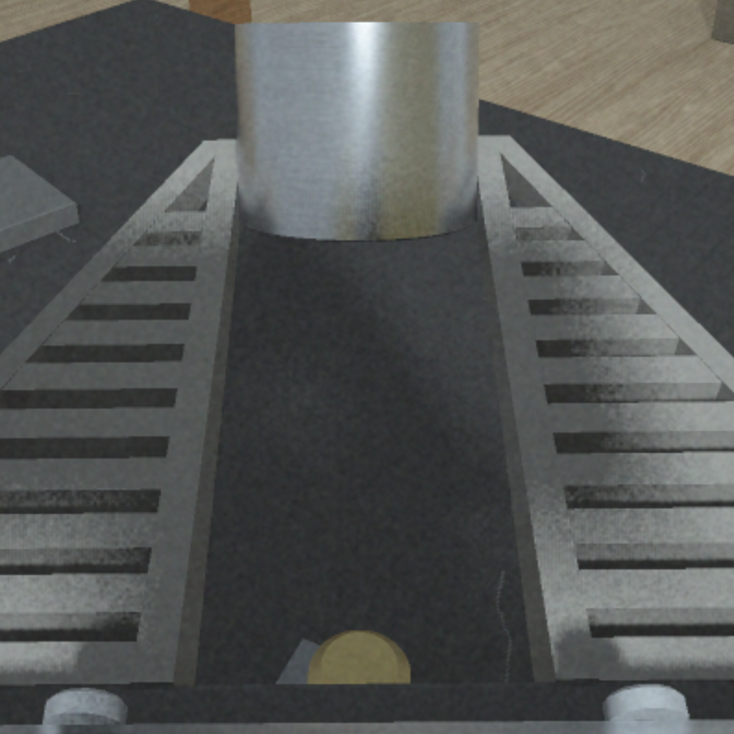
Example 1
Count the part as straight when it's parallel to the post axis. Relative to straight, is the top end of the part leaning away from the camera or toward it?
It leans 20.0 degrees away from the camera.
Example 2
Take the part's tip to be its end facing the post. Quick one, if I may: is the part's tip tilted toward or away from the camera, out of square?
Toward
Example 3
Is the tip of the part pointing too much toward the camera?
Yes
